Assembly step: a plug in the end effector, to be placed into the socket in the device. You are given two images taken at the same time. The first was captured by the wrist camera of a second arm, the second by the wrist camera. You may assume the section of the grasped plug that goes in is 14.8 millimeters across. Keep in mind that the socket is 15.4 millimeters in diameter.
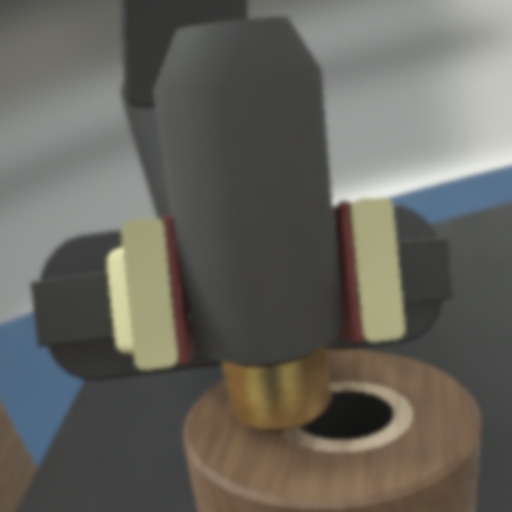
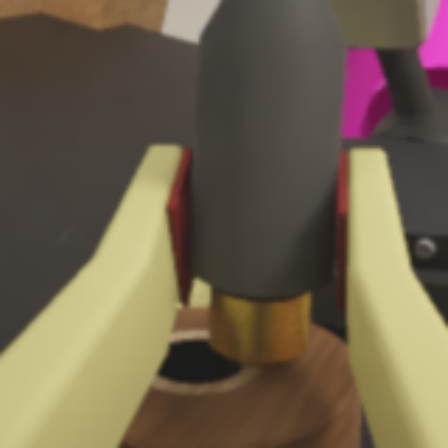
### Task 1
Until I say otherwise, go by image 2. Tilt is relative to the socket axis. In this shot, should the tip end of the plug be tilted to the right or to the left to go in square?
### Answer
It should be tilted to the right.
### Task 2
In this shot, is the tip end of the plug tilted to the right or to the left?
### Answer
It's tilted to the left.
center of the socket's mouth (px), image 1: (344, 414)
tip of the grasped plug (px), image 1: (283, 412)
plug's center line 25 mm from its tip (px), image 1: (258, 252)
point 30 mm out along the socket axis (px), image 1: (336, 220)
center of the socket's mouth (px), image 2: (197, 360)
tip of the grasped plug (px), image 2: (257, 353)
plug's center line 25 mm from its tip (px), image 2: (264, 199)
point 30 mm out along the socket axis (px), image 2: (187, 176)
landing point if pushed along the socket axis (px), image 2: (258, 363)
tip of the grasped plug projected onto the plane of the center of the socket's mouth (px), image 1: (284, 422)
